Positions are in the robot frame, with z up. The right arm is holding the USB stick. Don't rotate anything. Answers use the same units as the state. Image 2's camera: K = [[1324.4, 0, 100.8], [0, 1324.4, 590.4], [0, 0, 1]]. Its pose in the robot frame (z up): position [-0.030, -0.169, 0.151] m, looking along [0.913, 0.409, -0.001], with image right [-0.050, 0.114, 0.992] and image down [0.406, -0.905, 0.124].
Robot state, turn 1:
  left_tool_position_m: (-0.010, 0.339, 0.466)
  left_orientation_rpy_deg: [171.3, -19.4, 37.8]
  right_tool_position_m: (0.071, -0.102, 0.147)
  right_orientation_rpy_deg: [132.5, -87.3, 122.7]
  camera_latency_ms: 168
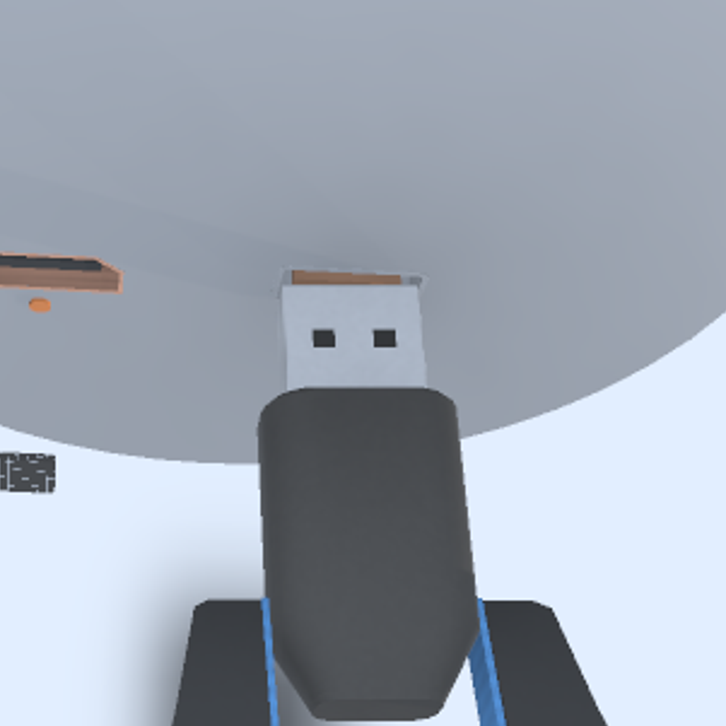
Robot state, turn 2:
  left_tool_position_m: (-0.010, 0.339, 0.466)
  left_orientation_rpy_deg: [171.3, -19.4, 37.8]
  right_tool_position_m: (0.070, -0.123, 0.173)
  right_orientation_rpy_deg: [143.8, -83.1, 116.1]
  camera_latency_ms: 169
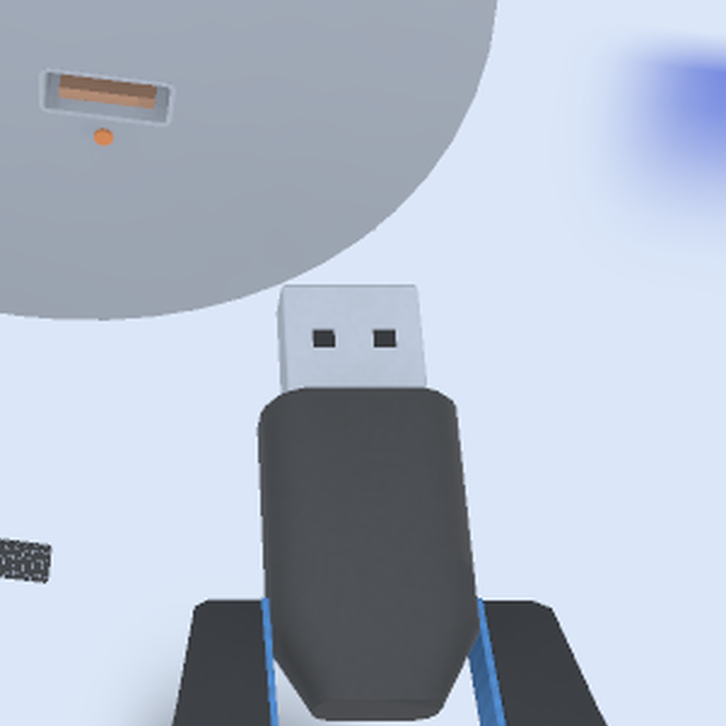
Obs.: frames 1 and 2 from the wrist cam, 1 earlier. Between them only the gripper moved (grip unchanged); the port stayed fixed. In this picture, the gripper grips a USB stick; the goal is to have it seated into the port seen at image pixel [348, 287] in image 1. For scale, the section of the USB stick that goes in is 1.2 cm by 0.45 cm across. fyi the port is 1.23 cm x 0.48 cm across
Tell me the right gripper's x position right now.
0.070

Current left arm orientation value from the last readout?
[171.3, -19.4, 37.8]

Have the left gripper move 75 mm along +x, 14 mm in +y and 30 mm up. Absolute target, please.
(0.065, 0.353, 0.496)
